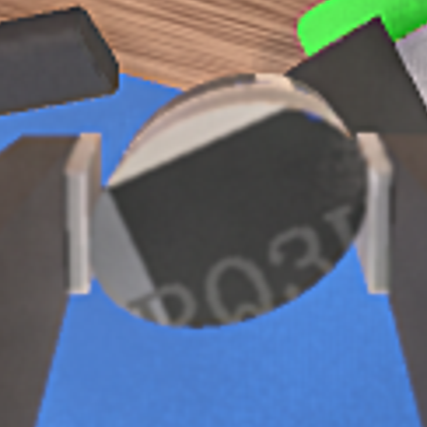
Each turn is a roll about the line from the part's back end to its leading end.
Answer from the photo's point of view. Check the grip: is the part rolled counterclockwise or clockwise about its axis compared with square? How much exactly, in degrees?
24° counterclockwise
